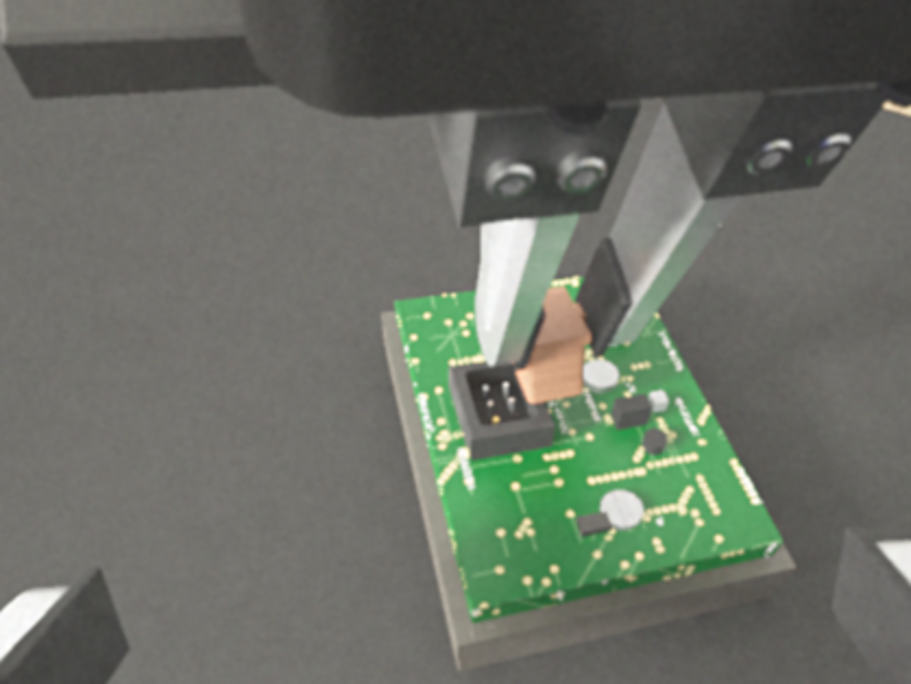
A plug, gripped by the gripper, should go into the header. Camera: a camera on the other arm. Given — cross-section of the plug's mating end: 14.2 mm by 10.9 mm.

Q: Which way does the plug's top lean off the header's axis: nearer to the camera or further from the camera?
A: further

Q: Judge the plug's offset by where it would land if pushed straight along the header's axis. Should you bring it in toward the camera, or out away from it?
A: In toward the camera

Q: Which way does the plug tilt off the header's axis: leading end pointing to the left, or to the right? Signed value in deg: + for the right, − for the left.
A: 5.0

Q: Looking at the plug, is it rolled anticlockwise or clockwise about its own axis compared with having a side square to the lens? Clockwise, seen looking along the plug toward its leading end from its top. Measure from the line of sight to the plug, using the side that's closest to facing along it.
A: anticlockwise

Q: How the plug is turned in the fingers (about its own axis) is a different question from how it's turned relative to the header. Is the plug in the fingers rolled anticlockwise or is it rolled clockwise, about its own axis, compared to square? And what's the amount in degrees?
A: clockwise, 2.8 deg
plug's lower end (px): (546, 376)
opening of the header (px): (500, 393)
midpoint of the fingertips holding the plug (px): (550, 334)
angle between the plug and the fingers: 25.6 deg
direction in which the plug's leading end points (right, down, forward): [0.02, 0.67, 0.74]
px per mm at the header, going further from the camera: 3.8
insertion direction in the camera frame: [-0.06, 0.59, 0.80]
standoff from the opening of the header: 2.1 mm
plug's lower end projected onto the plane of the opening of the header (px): (546, 383)
